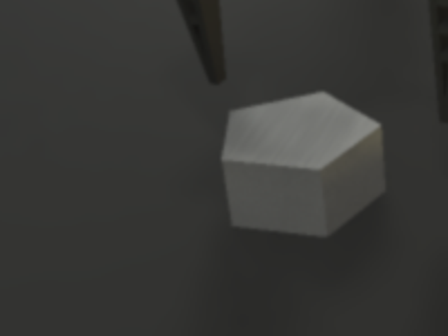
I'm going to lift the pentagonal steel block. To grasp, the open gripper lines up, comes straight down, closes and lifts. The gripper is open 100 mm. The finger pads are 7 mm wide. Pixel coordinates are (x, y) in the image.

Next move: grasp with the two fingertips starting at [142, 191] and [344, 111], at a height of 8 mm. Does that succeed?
No.
